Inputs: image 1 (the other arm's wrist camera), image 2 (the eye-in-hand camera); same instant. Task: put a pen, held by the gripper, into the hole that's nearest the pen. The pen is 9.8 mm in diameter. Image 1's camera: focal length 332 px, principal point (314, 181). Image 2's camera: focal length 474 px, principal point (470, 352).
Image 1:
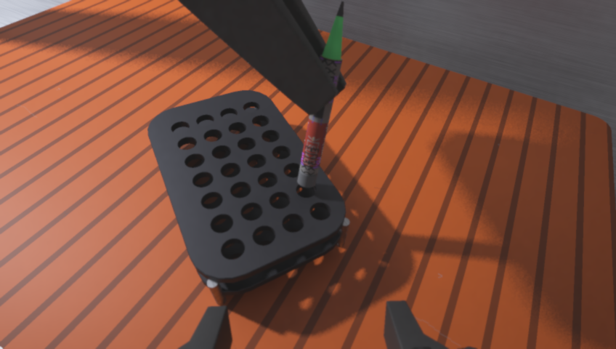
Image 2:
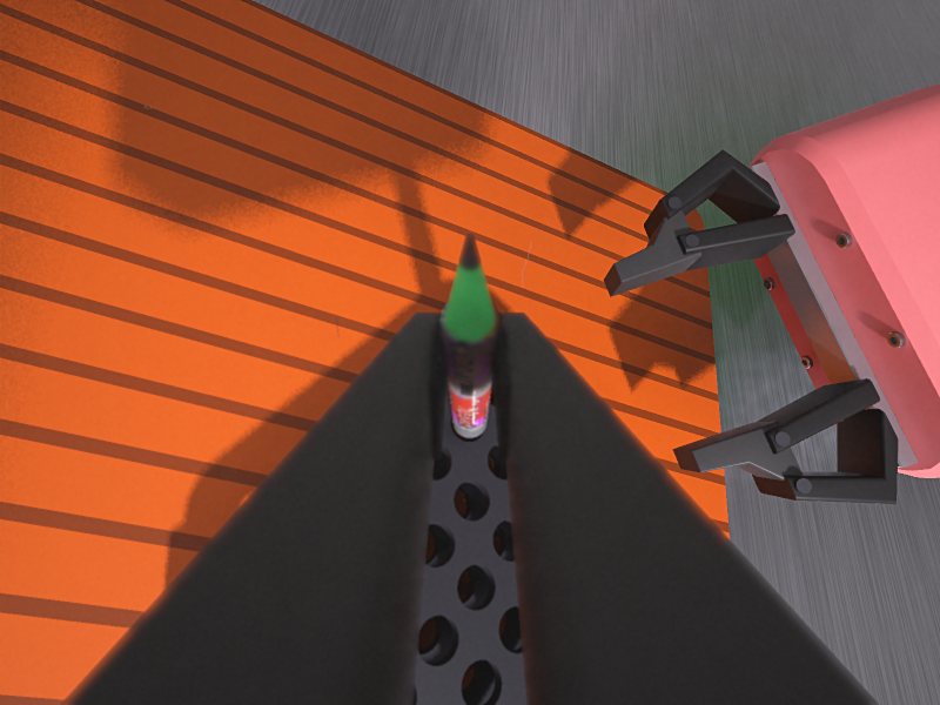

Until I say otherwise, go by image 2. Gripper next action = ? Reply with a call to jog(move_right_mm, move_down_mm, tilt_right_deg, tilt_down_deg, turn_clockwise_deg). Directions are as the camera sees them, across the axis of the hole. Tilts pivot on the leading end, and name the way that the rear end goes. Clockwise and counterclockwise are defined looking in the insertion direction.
jog(0.8, -0.5, 21, 1, 0)
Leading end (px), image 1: (306, 184)
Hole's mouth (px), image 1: (306, 189)
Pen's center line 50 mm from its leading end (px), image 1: (324, 92)
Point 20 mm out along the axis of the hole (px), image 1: (307, 164)
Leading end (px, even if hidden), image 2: (470, 422)
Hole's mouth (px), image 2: (467, 423)
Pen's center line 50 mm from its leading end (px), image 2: (470, 354)
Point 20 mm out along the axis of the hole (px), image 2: (494, 406)
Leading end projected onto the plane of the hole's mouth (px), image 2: (465, 425)
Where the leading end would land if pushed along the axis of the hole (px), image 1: (305, 188)
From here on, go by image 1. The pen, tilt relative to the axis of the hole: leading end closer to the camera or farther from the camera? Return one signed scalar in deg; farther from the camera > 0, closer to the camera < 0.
-20
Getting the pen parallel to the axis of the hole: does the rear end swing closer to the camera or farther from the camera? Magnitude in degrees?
Closer, 20°
